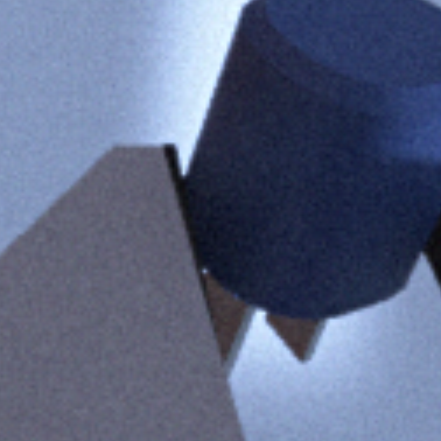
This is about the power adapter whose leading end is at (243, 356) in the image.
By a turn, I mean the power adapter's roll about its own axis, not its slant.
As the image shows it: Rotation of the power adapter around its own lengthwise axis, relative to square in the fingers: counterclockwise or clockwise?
counterclockwise
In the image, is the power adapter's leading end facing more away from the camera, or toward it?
away
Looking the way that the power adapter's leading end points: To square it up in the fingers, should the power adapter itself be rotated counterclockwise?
no
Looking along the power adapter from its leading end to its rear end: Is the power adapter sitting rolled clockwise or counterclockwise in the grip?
clockwise
